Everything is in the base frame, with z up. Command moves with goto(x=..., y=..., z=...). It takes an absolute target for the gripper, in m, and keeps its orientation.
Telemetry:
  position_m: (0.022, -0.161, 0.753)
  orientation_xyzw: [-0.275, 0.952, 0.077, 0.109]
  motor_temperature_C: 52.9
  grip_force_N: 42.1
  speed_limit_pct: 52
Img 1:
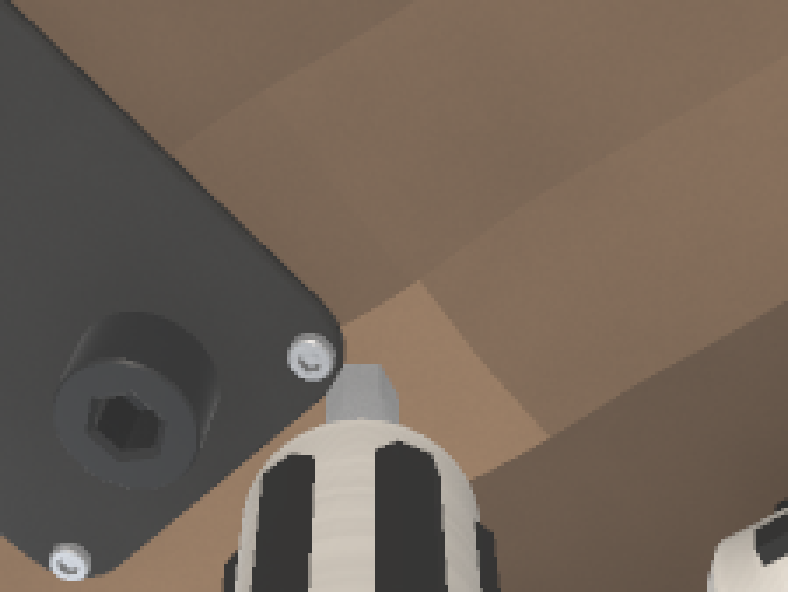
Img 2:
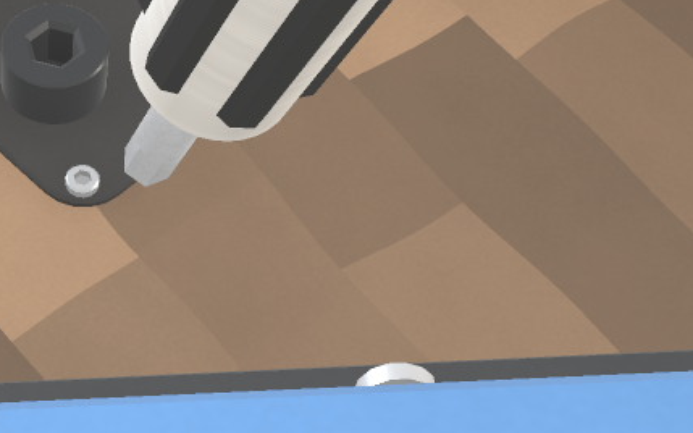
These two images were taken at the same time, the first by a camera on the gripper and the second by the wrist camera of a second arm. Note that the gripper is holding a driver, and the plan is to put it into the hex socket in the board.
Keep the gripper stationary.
goto(x=0.022, y=-0.161, z=0.753)
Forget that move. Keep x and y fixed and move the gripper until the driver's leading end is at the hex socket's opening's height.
goto(x=0.022, y=-0.161, z=0.742)
